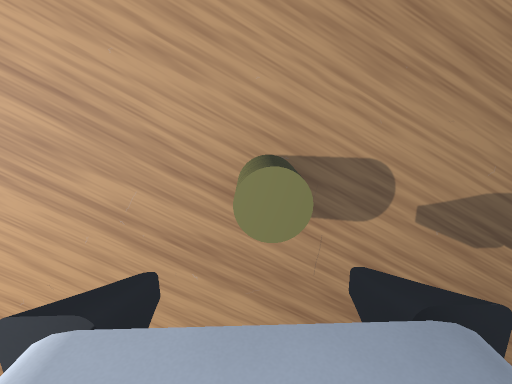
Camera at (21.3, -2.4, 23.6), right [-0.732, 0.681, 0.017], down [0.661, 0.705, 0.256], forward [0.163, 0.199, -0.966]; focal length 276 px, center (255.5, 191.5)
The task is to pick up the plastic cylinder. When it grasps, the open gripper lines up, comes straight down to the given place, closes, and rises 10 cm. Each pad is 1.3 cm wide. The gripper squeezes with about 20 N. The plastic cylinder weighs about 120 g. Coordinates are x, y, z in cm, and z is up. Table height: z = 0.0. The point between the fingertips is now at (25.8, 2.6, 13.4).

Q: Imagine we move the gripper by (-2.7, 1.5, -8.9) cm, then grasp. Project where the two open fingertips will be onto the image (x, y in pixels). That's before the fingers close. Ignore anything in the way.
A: (239, 204) and (348, 202)

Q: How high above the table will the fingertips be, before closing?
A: 4.5 cm

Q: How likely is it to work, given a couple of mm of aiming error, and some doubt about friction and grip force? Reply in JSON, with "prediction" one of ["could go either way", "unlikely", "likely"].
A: {"prediction": "unlikely"}

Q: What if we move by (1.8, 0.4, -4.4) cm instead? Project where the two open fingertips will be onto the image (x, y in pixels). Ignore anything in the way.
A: (168, 265) and (304, 261)

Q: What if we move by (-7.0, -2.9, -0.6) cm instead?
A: (232, 115) and (443, 111)

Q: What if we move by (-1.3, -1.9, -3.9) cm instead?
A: (172, 205) and (322, 202)
